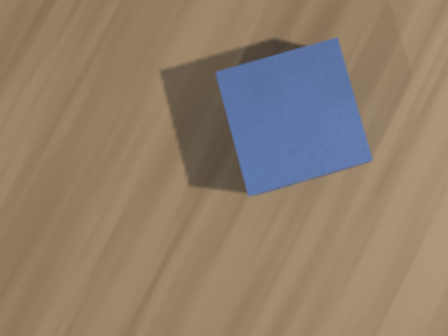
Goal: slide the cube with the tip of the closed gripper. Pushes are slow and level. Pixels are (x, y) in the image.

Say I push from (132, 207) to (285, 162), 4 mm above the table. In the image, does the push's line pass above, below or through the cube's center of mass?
Below it

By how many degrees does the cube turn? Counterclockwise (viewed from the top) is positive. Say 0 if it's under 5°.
31
